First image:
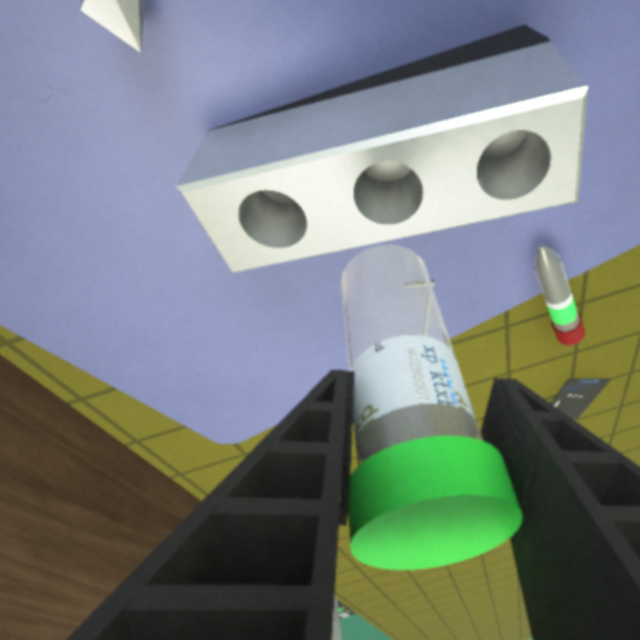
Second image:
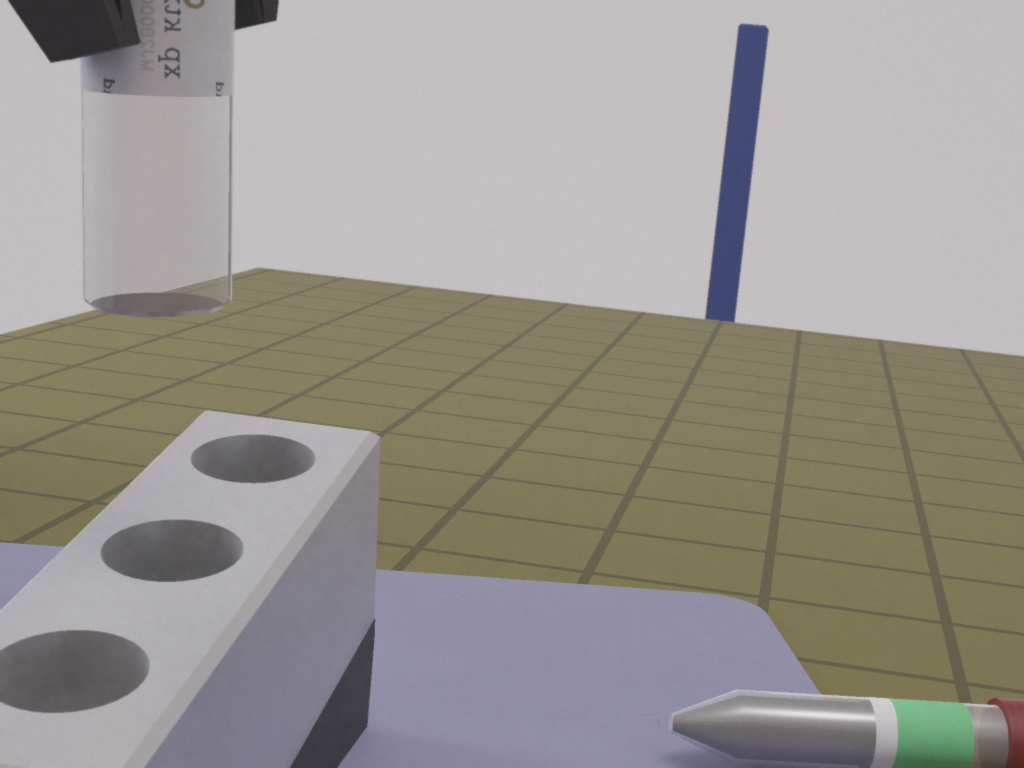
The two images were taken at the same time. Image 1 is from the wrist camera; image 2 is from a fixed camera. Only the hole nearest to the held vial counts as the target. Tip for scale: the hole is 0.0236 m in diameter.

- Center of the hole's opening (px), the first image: (388, 195)
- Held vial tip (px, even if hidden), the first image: (384, 279)
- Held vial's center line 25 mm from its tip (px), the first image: (398, 346)
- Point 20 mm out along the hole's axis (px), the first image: (389, 230)
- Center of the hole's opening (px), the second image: (172, 549)
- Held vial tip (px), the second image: (157, 304)
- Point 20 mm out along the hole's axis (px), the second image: (171, 439)
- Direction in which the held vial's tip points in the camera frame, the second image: [-0.05, 0.97, 0.23]
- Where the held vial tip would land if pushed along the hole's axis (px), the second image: (161, 552)
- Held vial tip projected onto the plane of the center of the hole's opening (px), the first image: (382, 192)
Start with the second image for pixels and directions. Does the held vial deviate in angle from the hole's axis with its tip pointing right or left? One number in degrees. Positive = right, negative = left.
-0.8
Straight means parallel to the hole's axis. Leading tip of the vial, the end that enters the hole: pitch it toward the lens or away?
Away
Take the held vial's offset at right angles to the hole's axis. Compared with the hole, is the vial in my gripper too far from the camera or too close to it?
It's too close to the camera.
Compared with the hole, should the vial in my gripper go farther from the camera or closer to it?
It should go farther from the camera.
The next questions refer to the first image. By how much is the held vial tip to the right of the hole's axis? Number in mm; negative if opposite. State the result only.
-1.8
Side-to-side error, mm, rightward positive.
-1.8 mm
